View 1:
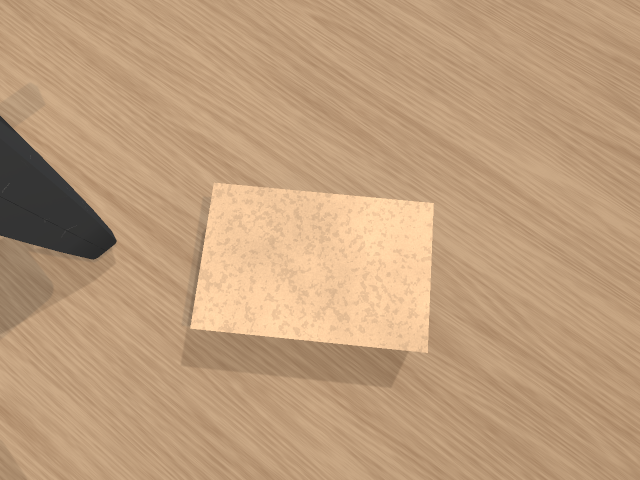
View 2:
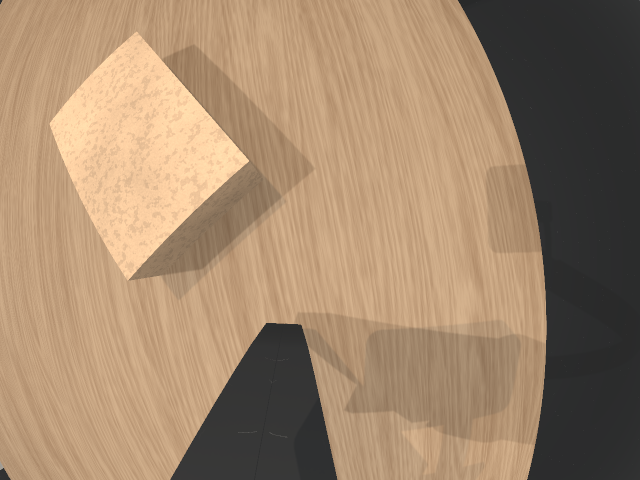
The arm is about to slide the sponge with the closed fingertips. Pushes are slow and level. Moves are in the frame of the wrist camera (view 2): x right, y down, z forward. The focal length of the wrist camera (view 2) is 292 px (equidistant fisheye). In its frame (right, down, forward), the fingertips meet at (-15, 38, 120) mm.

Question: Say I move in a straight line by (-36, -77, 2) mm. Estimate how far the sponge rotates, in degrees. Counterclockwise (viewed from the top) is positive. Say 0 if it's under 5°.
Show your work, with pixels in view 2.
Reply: The push goes from (284, 329) to (206, 154).
In view 2, it goes mostly up.
The center of mass is at (138, 144). Projected to the push's height, it's at (142, 146).
The push's line passes right of the center of mass.
Pushing up, right of the center of mass, turns it counterclockwise.
Answer: 14
